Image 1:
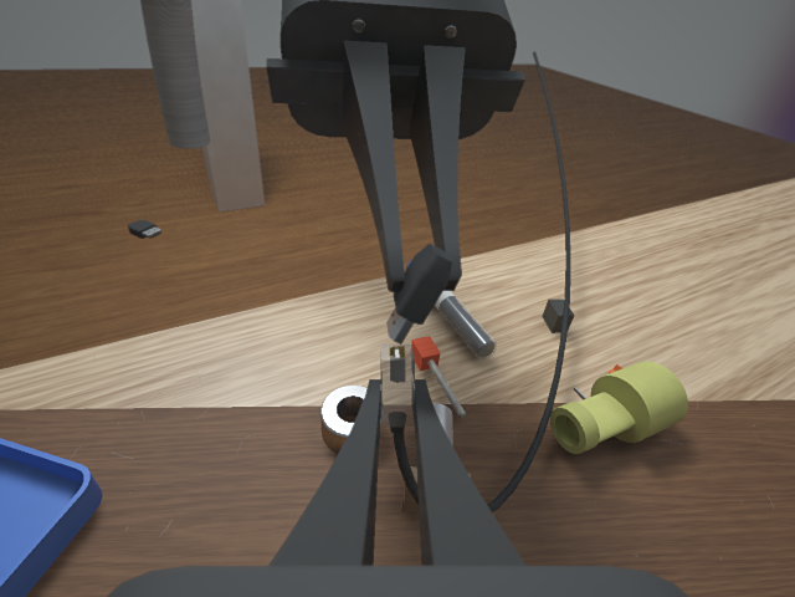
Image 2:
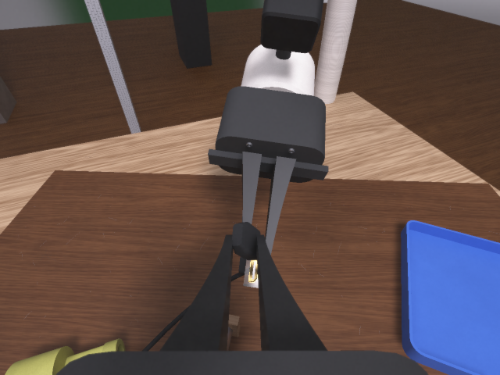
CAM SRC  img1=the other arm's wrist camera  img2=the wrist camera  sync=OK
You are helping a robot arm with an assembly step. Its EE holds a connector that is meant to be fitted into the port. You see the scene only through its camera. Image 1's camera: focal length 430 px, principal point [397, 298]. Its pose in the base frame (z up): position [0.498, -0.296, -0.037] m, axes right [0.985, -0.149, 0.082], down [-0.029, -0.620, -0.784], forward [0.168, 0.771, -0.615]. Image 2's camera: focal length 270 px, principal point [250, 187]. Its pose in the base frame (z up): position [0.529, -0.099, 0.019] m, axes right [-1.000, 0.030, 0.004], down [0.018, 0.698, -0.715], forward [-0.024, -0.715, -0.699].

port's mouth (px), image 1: [397, 351]
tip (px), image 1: [393, 332]
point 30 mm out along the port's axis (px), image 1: [396, 268]
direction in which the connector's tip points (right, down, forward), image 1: [-0.48, 0.83, 0.28]
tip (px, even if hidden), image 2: [259, 249]
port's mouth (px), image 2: [254, 270]
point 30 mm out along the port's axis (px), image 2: [255, 271]
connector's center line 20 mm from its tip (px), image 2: [245, 239]
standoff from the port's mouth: 10 mm
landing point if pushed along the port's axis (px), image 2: [258, 250]
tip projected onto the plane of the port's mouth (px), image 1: [393, 362]
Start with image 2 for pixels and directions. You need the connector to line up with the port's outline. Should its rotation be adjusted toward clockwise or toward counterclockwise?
It should be adjusted toward clockwise.
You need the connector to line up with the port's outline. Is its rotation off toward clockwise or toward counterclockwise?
It's off toward counterclockwise.
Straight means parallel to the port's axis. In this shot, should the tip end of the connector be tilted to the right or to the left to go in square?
It should be tilted to the left.
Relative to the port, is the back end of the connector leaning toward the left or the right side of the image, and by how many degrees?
Toward the left side, 27 degrees
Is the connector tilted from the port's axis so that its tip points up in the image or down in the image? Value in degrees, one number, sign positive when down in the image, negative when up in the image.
13
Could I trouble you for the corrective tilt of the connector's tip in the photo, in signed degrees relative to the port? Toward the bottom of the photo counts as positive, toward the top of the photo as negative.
-13°
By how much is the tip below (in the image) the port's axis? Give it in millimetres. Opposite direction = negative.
-13
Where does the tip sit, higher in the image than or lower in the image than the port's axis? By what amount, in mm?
13 mm higher
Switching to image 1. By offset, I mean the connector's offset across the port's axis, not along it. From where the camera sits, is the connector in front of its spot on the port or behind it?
in front
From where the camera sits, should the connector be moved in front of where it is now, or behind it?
behind
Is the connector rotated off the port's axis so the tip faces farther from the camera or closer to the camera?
farther
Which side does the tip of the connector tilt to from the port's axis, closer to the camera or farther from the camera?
farther
